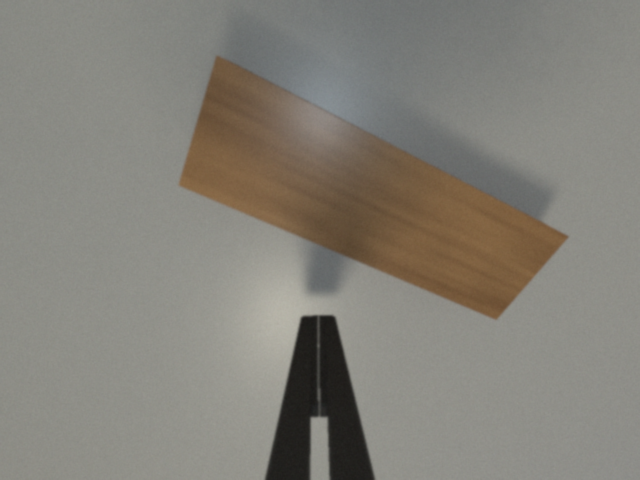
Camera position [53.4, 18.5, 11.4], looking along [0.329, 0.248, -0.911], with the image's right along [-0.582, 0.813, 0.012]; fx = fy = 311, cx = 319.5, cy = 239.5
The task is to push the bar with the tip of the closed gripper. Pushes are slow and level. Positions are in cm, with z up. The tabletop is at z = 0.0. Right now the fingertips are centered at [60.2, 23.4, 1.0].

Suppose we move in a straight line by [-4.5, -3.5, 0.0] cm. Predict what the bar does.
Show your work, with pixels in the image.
The push goes from [318, 319] to [312, 184].
In the image, it goes mostly up.
The center of mass is at [378, 205].
The push's line passes left of the center of mass.
Pushing up, left of the center of mass, turns it clockwise.
Answer: It slides, and turns clockwise by about 20° (seen from above).
